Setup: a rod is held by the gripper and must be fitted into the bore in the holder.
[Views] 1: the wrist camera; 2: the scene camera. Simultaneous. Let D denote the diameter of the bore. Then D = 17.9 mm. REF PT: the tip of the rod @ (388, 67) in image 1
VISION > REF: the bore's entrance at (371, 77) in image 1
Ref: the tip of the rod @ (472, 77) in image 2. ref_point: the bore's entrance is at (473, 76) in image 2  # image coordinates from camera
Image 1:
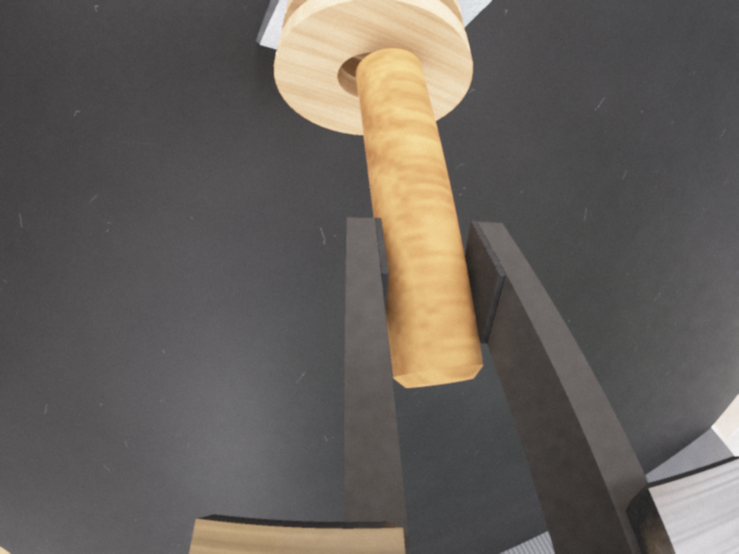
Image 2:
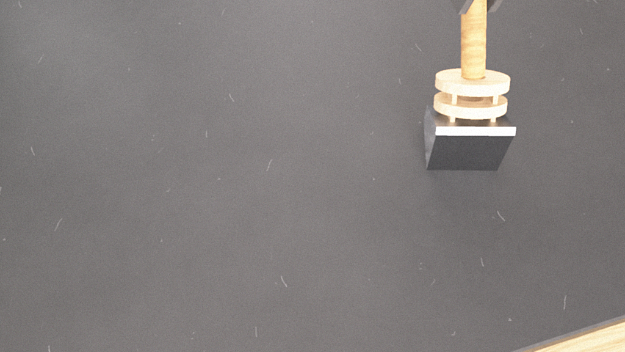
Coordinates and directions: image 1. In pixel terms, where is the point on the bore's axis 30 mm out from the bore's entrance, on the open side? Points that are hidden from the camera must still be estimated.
(372, 172)

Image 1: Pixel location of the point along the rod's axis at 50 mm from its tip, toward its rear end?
(420, 249)

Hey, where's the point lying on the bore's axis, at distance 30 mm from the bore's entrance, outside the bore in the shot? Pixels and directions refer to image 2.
(477, 34)

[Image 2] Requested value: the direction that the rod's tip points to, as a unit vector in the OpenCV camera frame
[0.11, 0.90, 0.43]

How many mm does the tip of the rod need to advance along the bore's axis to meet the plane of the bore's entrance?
1 mm

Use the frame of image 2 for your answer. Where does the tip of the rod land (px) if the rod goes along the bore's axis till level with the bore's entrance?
(472, 78)

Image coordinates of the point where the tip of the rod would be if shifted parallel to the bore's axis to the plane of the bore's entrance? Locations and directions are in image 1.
(387, 64)

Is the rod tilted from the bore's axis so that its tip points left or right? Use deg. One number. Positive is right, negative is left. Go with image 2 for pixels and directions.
5

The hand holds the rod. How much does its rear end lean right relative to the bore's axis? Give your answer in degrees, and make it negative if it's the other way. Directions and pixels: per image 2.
-5

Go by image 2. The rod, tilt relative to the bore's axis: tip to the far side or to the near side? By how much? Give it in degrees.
Far side, 4°

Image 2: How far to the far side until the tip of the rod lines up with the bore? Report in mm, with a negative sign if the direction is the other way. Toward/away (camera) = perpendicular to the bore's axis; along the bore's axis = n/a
6

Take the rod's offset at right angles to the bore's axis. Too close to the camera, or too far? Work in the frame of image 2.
Too close.
